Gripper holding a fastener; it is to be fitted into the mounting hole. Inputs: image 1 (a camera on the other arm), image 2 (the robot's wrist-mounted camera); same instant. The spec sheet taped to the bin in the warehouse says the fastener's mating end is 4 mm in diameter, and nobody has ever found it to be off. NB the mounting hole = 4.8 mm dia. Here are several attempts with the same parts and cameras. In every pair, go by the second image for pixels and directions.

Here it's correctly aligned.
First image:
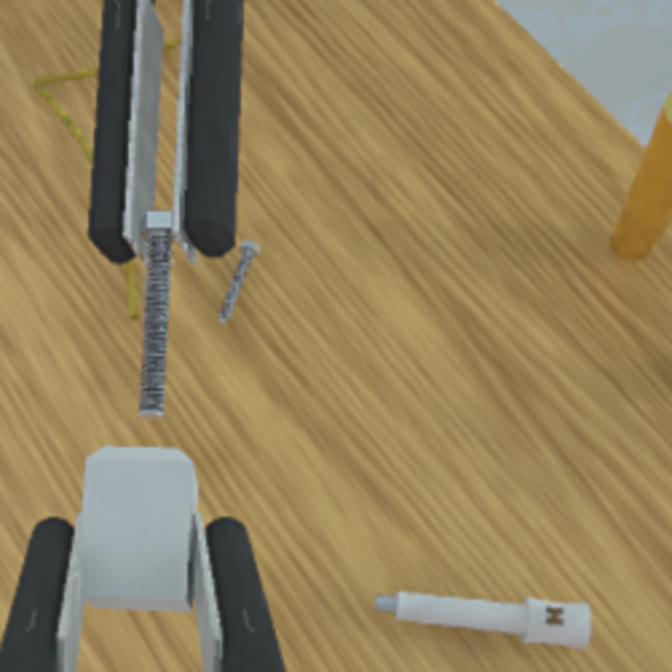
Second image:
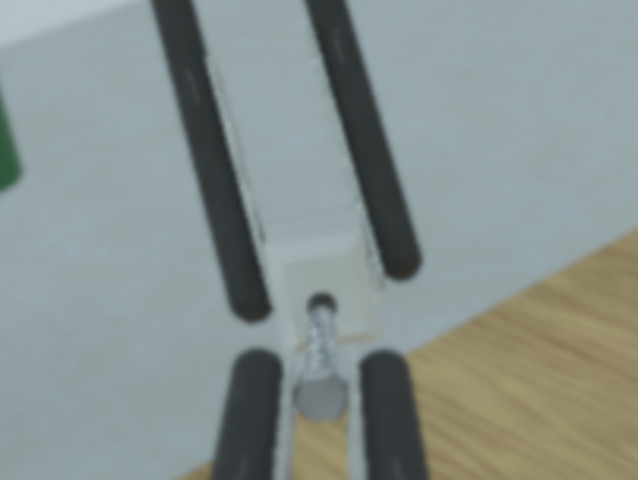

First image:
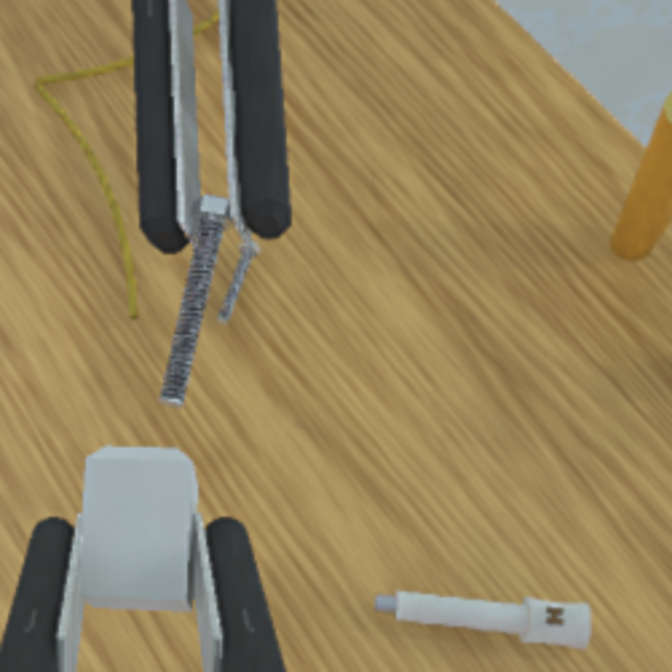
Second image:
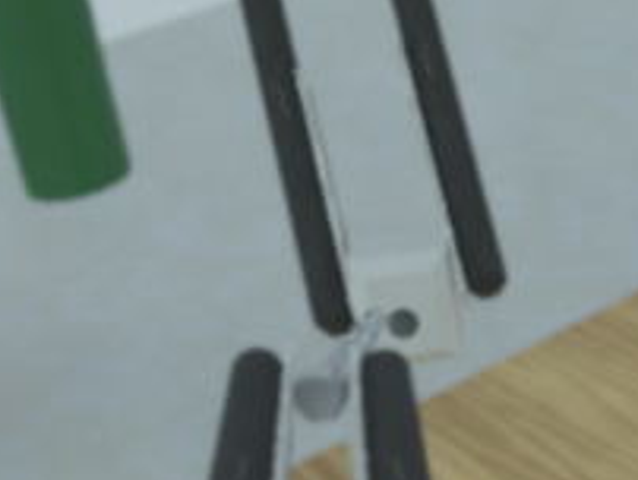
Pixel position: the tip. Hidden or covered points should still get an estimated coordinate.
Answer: (376, 319)

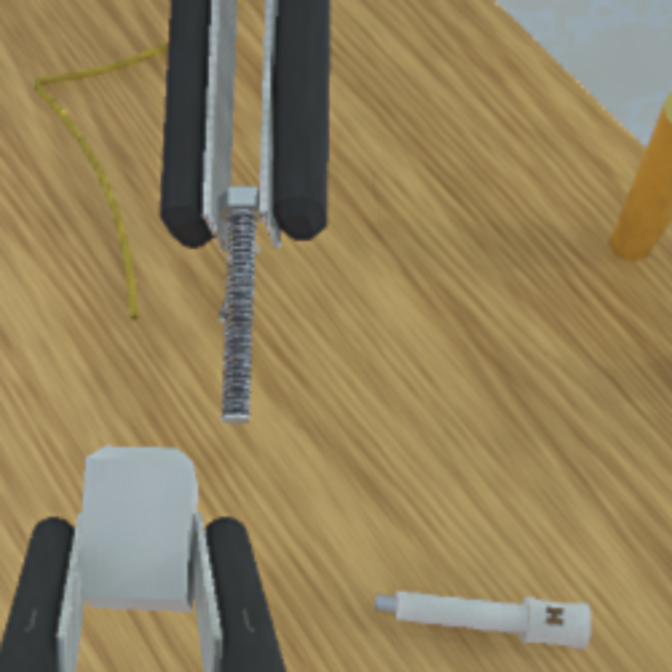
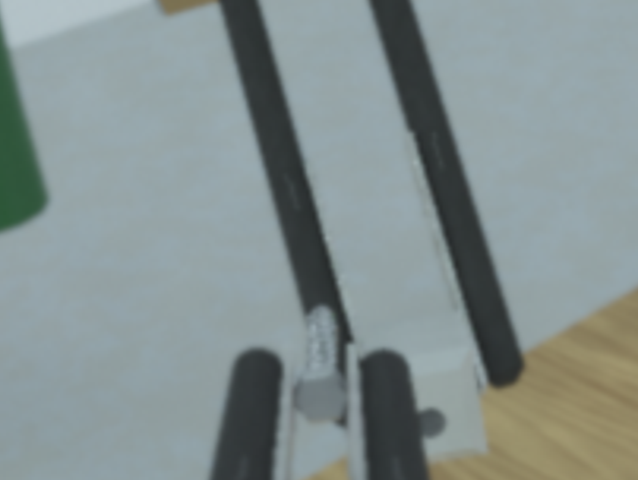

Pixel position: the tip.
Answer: (321, 320)

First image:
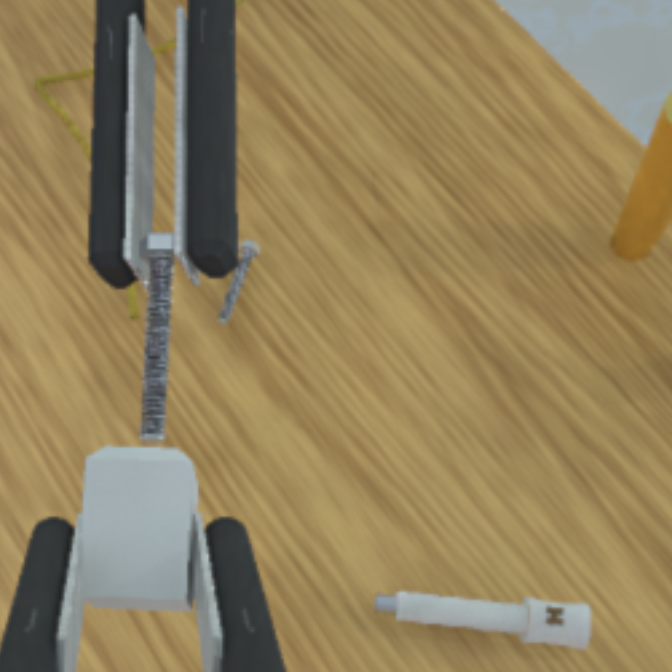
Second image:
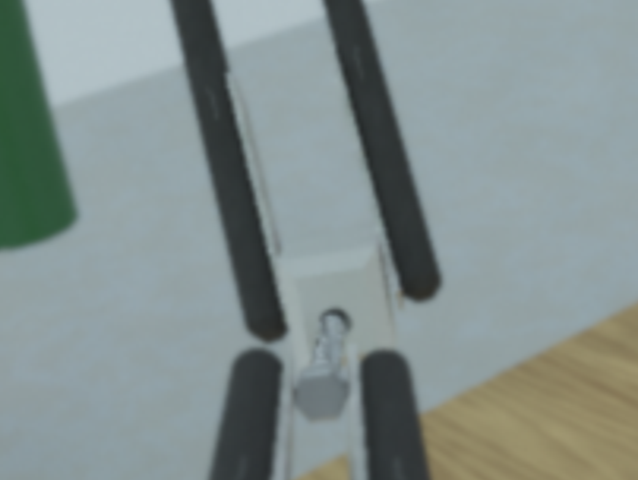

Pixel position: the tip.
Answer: (332, 328)

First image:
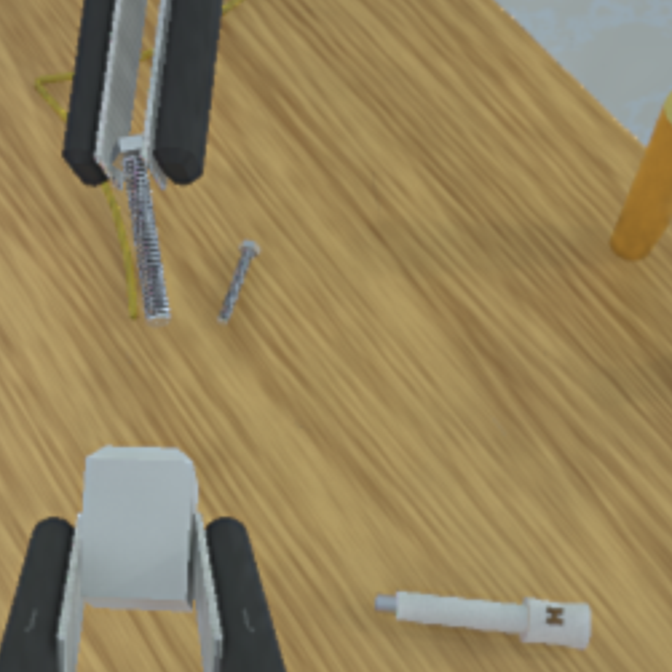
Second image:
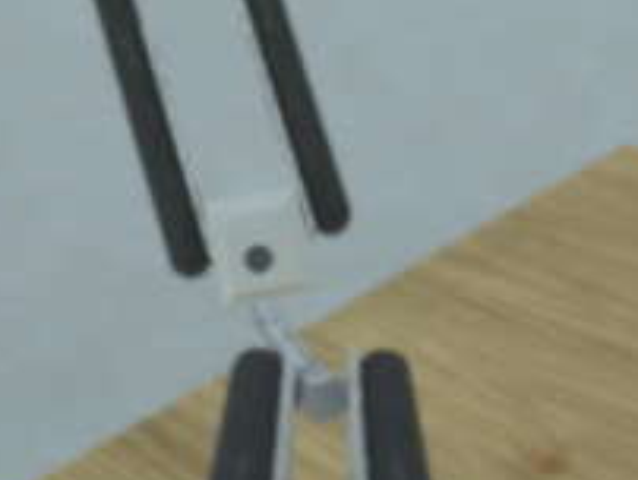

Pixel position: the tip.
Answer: (263, 310)

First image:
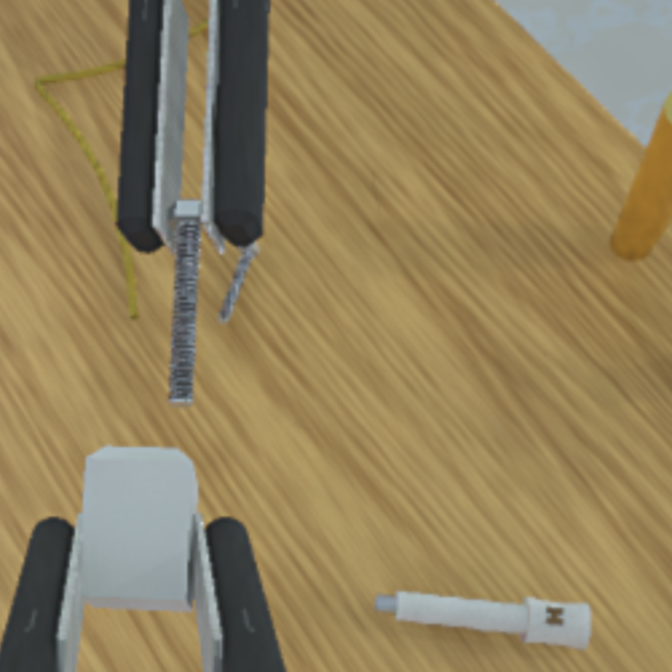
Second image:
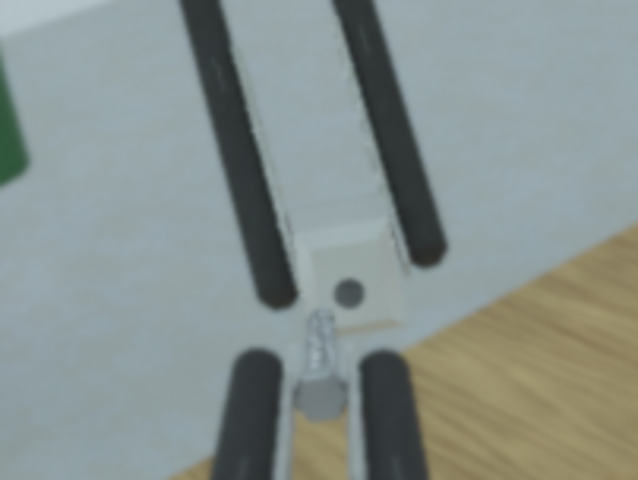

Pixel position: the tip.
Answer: (321, 319)
